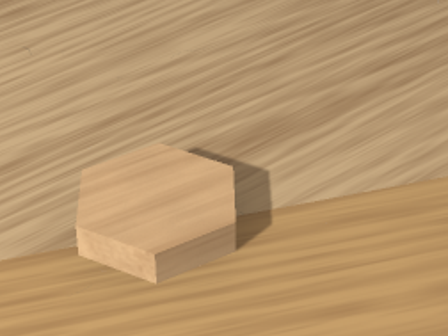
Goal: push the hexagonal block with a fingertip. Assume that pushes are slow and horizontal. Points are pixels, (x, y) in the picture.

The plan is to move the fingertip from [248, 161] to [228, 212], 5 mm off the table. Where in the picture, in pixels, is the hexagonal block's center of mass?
[157, 209]

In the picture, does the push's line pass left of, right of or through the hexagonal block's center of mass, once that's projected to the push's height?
Right of it

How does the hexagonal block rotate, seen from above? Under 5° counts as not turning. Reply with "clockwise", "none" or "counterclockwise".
clockwise
